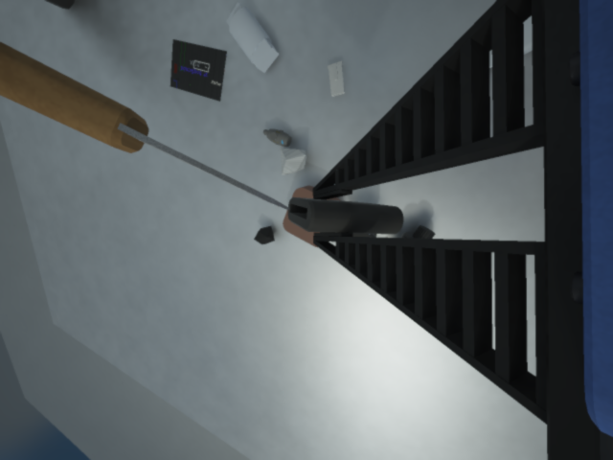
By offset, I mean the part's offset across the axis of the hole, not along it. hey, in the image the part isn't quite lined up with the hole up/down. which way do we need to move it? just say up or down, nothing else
down
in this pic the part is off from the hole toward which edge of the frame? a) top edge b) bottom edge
a
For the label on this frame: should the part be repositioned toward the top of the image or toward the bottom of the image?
Bottom
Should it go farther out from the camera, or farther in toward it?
Farther out from the camera, 9 mm.
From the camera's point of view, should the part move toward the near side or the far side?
Toward the far side.
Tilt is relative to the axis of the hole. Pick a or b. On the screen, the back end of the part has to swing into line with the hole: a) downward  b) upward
a
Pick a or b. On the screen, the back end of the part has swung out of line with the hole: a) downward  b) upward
b
